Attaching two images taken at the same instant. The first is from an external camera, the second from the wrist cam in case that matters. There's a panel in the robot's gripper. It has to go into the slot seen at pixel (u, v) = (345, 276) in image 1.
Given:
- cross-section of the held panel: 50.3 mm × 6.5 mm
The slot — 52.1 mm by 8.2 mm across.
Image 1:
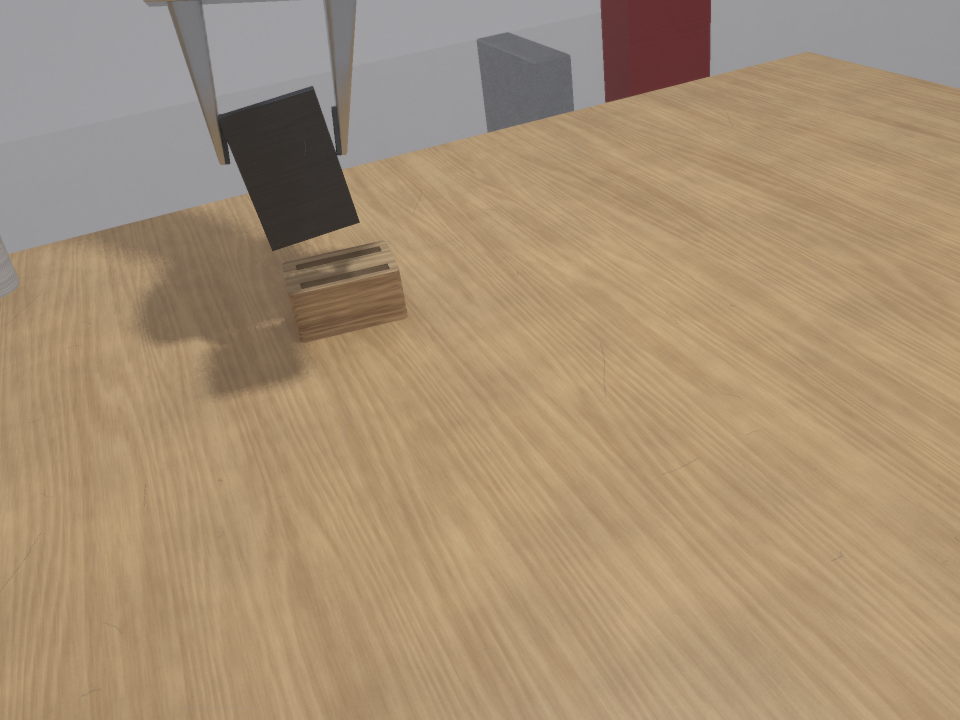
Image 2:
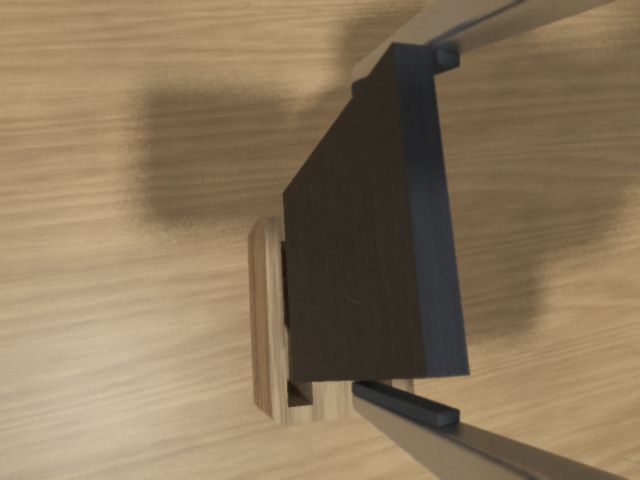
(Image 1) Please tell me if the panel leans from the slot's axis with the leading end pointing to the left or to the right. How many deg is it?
right, 6.7°
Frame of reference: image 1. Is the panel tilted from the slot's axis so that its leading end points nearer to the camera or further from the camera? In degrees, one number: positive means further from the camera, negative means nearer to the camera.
0.3
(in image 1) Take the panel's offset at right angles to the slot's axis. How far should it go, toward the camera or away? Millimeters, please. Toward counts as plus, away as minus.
-7.4 mm
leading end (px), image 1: (315, 234)
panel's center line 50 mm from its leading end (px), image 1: (284, 150)
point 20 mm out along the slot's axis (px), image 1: (337, 244)
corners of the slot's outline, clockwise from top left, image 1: (299, 283), (387, 263), (389, 268), (301, 289)
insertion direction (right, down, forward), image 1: [0.12, 0.84, 0.53]
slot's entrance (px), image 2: (296, 322)
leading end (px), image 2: (299, 284)
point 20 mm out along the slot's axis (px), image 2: (314, 323)
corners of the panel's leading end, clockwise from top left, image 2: (282, 193), (305, 193), (317, 380), (292, 382)
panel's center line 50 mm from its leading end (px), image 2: (366, 240)
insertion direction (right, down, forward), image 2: [-0.29, 0.12, 0.95]
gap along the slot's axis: 31.5 mm
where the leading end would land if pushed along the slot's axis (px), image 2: (273, 288)
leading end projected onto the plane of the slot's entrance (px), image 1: (328, 285)
